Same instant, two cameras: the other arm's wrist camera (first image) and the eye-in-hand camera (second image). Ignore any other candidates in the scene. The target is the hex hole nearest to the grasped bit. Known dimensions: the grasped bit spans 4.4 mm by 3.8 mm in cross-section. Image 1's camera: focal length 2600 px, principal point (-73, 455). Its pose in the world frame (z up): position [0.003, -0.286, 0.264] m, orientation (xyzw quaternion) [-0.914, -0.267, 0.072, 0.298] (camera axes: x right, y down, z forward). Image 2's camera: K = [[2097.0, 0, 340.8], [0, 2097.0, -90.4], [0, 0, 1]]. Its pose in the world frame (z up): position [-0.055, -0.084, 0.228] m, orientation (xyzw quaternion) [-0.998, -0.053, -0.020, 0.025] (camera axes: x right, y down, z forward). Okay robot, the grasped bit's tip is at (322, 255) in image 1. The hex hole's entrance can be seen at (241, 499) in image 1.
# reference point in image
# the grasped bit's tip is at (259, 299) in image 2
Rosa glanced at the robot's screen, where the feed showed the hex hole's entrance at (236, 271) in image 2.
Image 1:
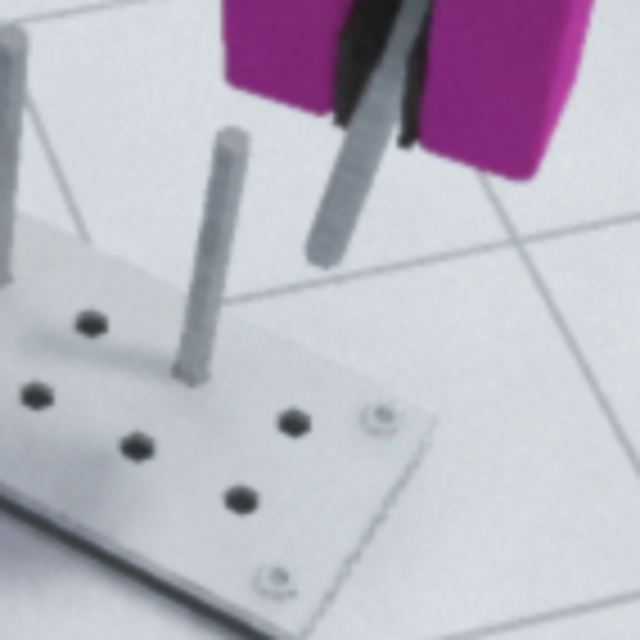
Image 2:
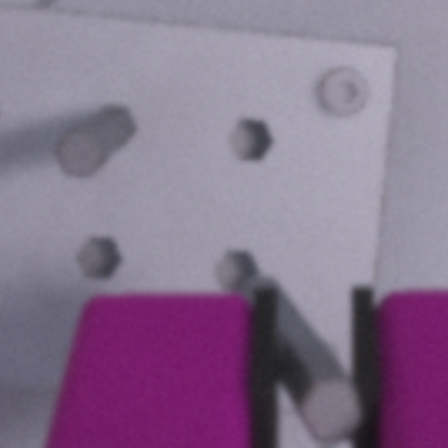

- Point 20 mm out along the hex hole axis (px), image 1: (263, 400)
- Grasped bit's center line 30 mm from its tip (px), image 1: (392, 69)
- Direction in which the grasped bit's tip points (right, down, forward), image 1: [-0.10, 0.54, 0.83]
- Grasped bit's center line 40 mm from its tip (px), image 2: (317, 386)
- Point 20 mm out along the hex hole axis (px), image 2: (235, 297)
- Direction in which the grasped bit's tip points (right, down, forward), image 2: [-0.13, 0.04, 0.99]
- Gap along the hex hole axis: 43.6 mm
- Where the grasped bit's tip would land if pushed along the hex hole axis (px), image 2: (258, 242)
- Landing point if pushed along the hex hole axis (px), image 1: (268, 488)

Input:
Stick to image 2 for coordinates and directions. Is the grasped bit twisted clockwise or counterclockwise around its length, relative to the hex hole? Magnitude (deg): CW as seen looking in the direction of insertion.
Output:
Counterclockwise, 6°

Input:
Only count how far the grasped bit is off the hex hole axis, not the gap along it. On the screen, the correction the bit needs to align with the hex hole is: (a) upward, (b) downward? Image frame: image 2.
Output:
(b) downward

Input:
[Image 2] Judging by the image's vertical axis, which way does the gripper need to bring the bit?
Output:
Down

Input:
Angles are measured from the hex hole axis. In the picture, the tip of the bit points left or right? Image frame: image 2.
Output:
left

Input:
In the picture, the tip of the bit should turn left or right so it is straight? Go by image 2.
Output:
right

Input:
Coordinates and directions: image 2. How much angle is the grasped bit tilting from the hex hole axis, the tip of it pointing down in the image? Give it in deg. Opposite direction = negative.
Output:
0

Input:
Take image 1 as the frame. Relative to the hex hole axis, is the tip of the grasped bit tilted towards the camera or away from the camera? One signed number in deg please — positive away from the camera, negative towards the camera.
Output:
1

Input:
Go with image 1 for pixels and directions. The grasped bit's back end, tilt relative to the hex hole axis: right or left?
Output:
Right

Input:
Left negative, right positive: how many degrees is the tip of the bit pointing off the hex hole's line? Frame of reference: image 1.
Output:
-5°
